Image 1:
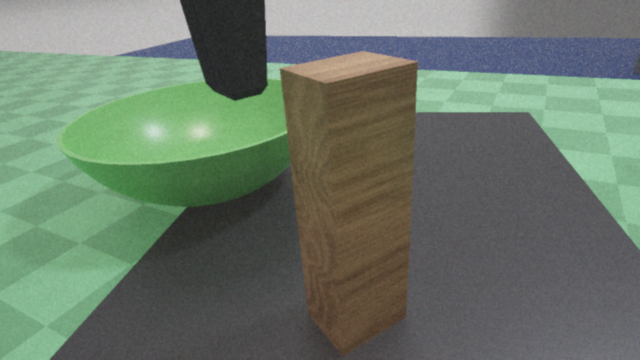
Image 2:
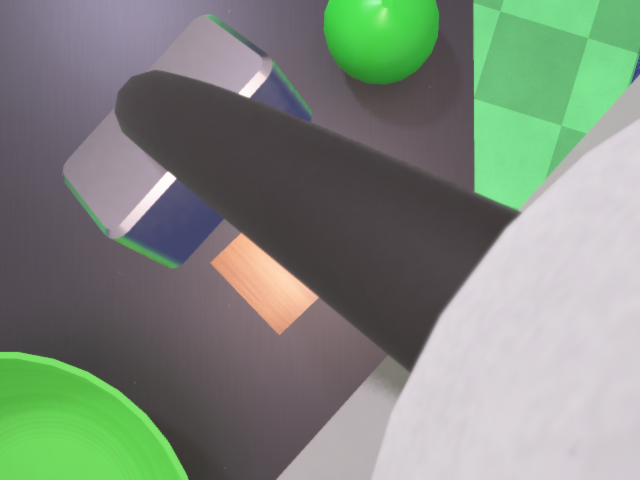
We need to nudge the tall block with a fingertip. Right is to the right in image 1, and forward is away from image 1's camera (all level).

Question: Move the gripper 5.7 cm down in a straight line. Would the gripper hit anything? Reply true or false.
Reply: false
